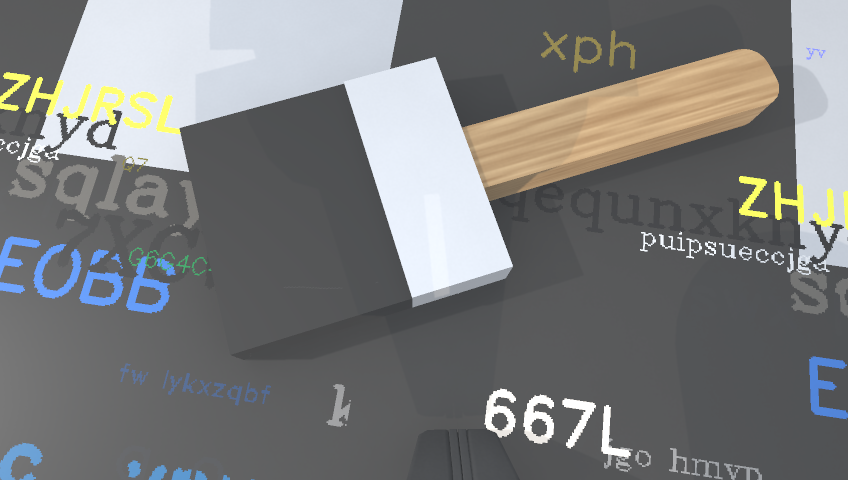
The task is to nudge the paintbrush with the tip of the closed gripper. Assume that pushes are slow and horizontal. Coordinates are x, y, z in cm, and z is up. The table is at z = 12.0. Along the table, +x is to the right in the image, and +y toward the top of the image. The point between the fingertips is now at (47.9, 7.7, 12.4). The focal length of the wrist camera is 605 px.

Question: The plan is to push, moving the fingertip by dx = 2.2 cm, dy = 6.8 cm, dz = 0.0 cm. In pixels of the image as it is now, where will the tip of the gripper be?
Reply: (533, 174)

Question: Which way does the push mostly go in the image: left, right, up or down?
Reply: up

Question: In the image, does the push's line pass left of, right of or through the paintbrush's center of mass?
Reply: Right of it

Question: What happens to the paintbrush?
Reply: It slides, and turns counterclockwise by about 25° (seen from above).

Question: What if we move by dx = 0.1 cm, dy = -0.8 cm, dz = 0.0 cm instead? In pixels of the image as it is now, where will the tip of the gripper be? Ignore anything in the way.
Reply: (459, 470)
